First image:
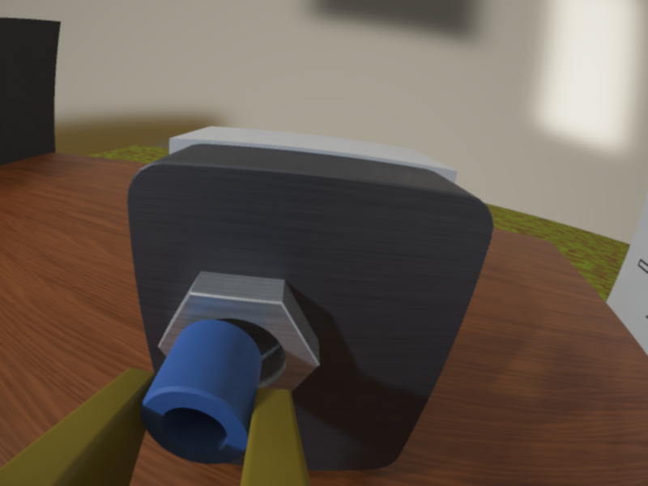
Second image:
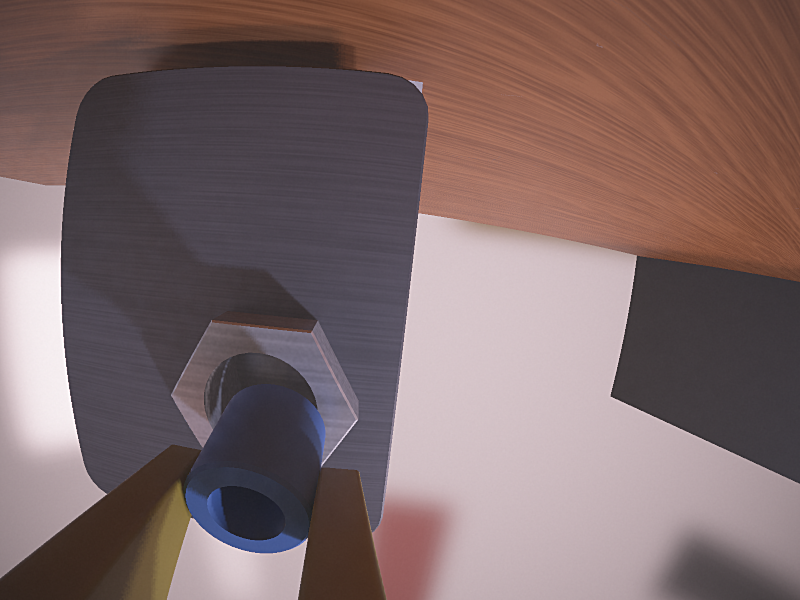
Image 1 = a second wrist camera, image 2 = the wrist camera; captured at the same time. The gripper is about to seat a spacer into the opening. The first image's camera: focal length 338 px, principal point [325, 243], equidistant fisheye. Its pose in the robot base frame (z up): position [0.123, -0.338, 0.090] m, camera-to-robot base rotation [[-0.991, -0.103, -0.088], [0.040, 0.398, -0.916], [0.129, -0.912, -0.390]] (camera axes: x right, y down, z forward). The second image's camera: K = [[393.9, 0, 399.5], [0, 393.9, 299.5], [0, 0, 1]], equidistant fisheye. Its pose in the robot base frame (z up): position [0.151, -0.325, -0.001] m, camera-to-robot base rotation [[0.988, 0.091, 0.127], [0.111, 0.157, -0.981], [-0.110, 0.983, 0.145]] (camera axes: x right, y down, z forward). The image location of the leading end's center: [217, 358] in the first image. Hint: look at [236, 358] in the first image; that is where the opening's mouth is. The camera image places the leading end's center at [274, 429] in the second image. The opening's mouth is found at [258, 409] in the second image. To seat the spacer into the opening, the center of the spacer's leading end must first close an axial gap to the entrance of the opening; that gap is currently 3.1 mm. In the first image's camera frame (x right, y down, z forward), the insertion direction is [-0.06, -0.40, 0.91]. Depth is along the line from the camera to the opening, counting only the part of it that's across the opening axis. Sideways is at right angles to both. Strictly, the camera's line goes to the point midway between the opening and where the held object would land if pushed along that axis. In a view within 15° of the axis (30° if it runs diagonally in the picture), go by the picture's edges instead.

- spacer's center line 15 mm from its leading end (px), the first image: [203, 402]
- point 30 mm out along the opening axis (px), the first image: [213, 469]
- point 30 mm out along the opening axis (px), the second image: [209, 500]
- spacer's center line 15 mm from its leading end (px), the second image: [256, 480]
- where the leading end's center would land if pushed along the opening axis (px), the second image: [277, 422]
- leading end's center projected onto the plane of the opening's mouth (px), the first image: [220, 349]
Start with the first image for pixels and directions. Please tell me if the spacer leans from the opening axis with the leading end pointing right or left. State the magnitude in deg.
2° right
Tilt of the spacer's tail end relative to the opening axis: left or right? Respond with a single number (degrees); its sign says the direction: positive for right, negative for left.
-2
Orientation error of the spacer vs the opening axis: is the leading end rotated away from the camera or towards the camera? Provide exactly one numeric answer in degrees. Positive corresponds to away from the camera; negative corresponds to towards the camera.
7
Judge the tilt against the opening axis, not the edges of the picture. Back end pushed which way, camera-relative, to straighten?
Away from the camera.
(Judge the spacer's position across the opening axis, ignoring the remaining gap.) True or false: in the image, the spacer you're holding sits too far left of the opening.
True
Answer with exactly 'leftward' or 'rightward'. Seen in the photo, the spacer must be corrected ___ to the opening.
rightward
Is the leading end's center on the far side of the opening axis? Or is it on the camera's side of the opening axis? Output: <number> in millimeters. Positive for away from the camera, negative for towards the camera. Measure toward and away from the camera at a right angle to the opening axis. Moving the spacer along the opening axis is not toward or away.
-1.5
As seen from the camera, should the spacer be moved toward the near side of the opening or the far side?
far
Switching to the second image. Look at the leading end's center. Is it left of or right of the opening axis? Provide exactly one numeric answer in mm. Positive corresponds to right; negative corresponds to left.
4.4
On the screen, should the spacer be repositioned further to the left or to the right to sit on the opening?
It should be repositioned further to the left.
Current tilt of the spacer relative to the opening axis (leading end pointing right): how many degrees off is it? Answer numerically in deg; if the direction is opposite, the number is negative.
-3
